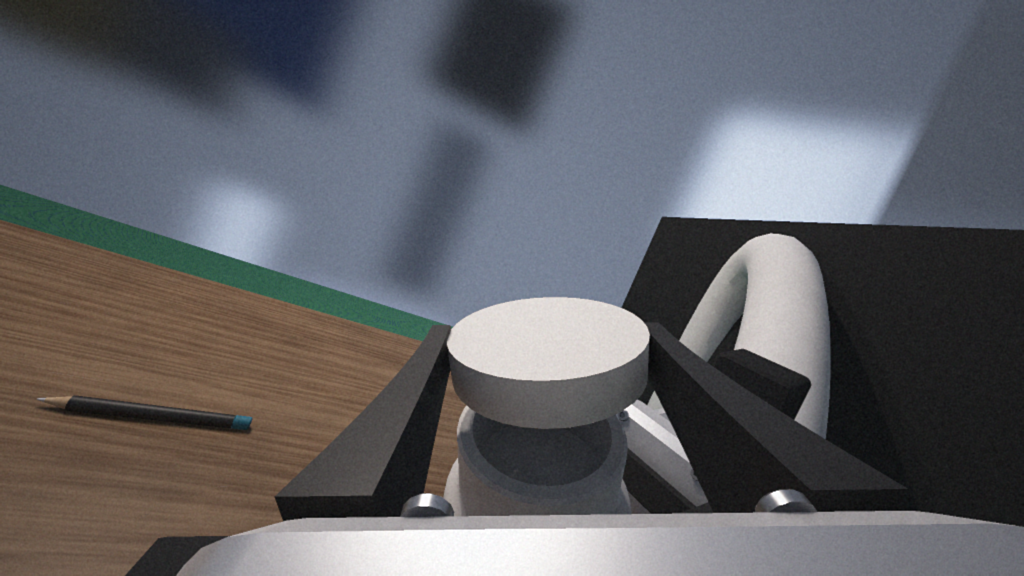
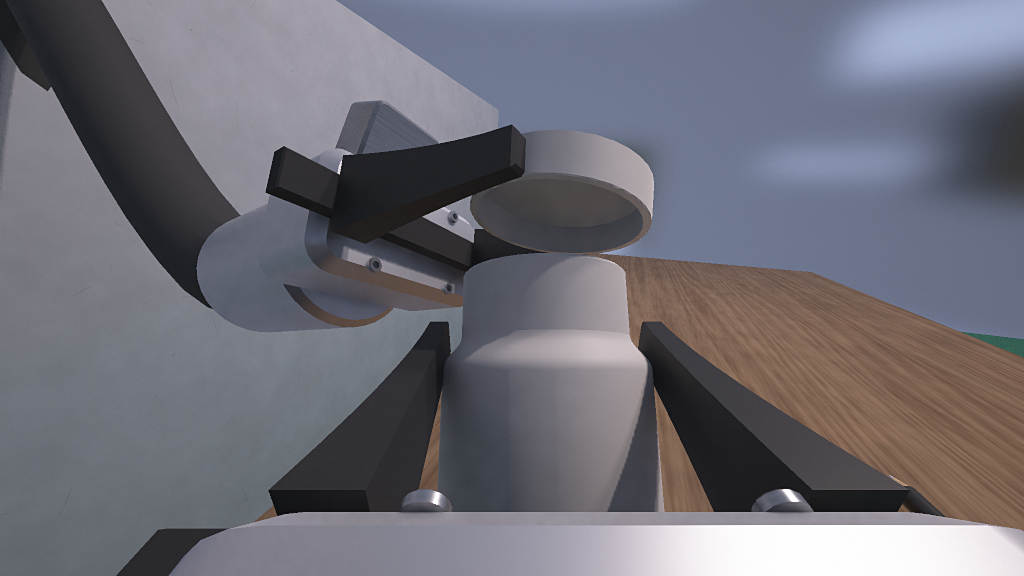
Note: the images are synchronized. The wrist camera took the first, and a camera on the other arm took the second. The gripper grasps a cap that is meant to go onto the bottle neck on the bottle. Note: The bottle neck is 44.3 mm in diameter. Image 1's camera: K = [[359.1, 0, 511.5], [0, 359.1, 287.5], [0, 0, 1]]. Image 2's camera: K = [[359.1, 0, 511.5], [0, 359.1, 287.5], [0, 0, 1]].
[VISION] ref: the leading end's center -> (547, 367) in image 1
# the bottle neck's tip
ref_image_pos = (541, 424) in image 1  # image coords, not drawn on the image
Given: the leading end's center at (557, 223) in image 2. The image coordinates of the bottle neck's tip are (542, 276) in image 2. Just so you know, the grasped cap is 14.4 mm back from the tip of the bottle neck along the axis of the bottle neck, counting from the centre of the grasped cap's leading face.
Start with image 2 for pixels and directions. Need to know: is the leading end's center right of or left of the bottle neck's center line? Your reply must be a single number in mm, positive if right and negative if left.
+4

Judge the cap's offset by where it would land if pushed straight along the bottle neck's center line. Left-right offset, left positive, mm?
-4 mm

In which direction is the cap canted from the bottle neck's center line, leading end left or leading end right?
Left

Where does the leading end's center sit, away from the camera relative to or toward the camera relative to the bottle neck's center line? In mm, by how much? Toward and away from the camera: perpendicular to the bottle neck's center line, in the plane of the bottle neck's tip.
Toward, 3 mm

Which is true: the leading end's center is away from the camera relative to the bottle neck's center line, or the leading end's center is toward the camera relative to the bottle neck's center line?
Toward

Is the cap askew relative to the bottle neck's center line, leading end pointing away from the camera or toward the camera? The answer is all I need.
Toward
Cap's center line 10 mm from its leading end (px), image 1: (545, 332)
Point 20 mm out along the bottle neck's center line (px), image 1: (546, 360)
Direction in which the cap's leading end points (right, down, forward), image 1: [0.07, 0.96, 0.28]
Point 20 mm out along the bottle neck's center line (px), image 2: (541, 210)
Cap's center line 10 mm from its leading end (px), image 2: (561, 191)
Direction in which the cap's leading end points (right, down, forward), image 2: [-0.15, 0.96, -0.24]
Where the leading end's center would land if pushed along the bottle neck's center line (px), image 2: (558, 273)
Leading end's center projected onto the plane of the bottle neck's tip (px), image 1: (543, 410)

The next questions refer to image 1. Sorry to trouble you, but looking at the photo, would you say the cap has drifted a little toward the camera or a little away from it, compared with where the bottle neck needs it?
away

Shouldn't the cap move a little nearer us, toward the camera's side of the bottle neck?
Yes
